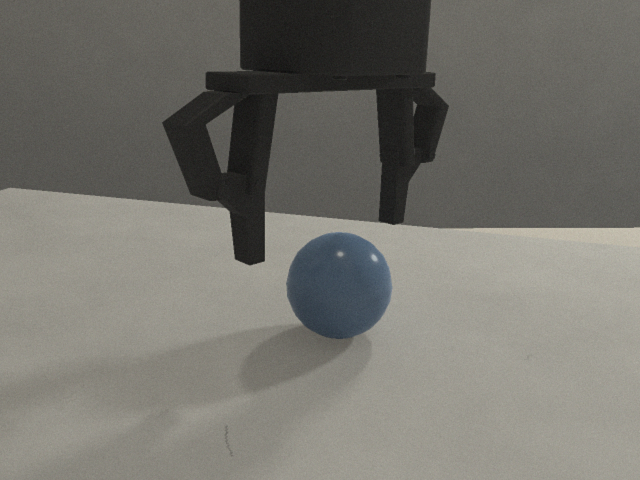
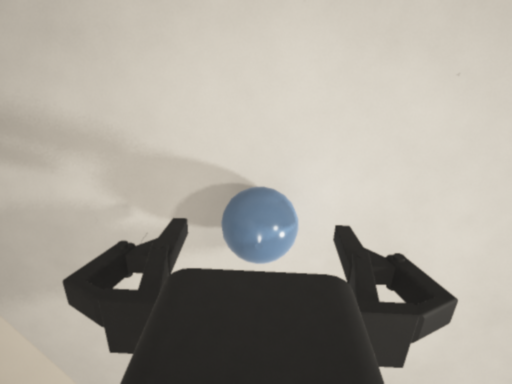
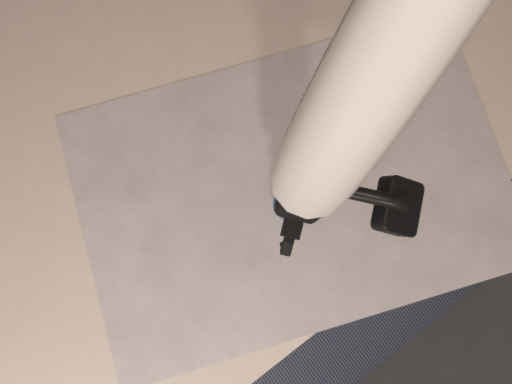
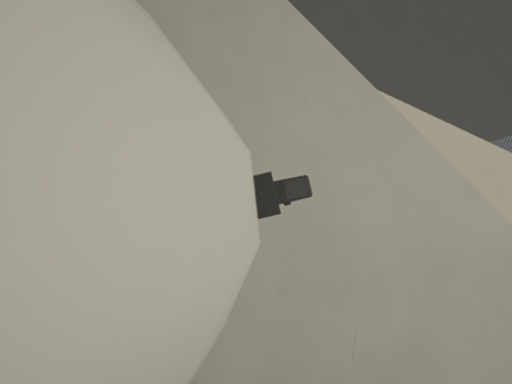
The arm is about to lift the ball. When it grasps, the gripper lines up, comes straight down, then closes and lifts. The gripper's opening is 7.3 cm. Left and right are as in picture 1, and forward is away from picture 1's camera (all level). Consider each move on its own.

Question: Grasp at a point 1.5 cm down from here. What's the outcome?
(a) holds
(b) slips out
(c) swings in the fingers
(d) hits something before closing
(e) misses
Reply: a

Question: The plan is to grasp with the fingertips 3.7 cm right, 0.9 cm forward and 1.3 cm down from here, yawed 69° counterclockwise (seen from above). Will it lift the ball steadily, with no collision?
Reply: No

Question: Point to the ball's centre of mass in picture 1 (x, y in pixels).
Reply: (339, 285)
